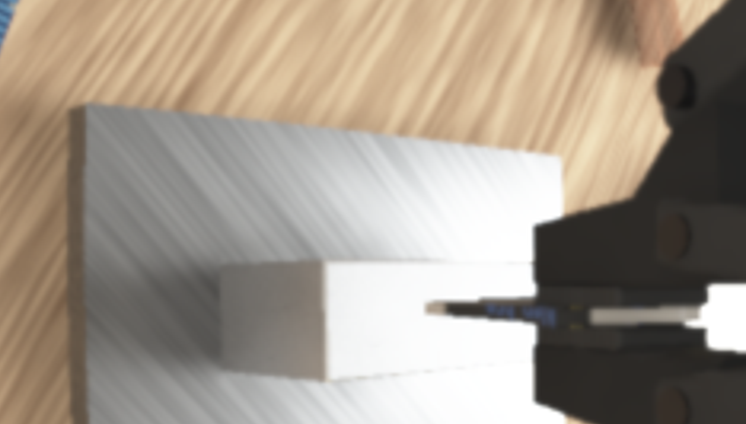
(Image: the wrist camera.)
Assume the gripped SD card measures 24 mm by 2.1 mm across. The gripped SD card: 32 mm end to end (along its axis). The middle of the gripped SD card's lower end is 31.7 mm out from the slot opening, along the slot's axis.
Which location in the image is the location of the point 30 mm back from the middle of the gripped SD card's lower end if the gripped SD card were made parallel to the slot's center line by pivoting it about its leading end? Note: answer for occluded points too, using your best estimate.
(667, 308)
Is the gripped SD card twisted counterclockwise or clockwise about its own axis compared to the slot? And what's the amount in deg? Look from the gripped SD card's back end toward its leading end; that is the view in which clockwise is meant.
clockwise, 1°
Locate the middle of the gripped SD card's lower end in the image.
(495, 306)
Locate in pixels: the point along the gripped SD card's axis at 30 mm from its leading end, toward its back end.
(622, 315)
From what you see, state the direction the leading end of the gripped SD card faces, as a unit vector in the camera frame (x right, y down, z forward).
[-0.50, -0.01, 0.87]
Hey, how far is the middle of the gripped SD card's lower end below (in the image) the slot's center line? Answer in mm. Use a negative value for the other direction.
+1
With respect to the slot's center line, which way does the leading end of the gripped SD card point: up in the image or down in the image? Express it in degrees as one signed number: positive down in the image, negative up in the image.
-2
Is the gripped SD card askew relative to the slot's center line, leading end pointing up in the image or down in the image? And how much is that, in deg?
up, 2°
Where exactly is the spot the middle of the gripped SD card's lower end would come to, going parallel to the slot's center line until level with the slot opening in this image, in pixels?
(357, 305)
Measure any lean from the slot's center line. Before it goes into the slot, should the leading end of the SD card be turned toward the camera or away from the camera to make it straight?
toward
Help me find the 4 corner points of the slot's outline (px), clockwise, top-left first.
(478, 296), (558, 294), (559, 307), (478, 311)
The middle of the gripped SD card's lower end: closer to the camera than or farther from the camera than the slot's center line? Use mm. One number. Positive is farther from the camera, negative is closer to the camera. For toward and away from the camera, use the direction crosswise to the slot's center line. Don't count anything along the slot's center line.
-42
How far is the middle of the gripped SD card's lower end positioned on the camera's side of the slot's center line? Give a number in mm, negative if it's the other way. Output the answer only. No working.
+42
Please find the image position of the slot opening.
(520, 302)
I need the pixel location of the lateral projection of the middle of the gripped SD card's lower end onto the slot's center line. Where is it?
(653, 303)
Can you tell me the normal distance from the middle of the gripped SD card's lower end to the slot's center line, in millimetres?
42 mm
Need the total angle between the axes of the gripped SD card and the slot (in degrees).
16°
